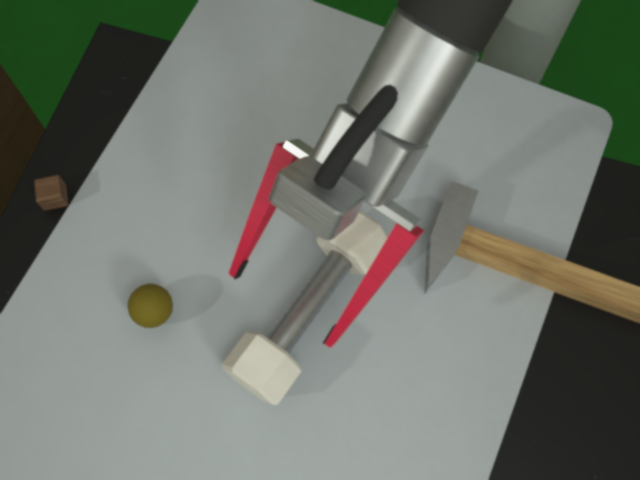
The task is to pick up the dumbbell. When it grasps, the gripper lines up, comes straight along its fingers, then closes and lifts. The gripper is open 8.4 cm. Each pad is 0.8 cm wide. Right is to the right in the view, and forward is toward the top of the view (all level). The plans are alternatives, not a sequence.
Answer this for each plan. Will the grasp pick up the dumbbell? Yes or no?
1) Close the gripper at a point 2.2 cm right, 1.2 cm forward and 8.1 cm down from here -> Yes
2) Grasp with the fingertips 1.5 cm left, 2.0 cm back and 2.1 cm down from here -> No
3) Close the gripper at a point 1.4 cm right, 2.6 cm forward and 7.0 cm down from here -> Yes
